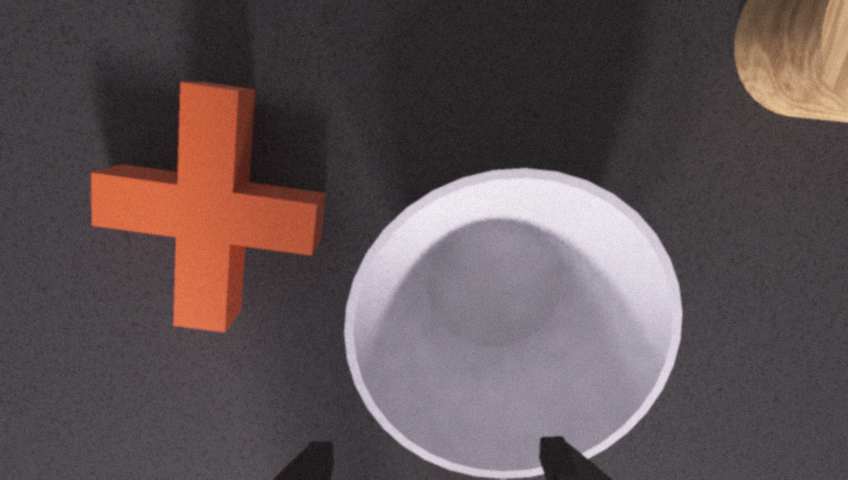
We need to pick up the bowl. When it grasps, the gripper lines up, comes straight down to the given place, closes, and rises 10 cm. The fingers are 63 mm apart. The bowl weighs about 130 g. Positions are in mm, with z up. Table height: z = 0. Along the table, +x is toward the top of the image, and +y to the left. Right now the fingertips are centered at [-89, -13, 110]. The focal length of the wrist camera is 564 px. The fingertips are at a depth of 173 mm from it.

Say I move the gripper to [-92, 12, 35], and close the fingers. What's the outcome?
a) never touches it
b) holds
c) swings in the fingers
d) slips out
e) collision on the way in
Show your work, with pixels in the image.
Open fingertips: [302, 348] and [446, 345]
Their height above the table: 35 mm
Way in: clear.
The fingers overlap it by 24 mm from their tips.
Width at the pads: 18 mm
Once gripped, the pads press on it about 20° from head-on.
Weight: about 130 g
Center of mass: [501, 304], 58 mm horizontally from the middle of where it's gripped
That's more twist than the pads can resist.
Answer: c

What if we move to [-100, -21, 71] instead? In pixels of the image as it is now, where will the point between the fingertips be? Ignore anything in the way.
[455, 410]

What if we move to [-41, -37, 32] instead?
[488, 231]

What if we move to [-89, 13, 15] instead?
[374, 322]
